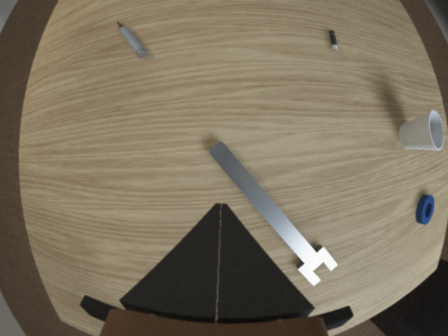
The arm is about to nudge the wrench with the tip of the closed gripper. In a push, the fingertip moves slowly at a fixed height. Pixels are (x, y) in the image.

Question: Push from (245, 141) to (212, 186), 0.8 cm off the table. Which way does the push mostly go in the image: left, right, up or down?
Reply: down

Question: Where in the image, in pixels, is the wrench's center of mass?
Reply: (283, 227)

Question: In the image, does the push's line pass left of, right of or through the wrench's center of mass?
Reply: Left of it

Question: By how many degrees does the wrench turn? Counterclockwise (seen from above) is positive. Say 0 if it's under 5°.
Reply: 18
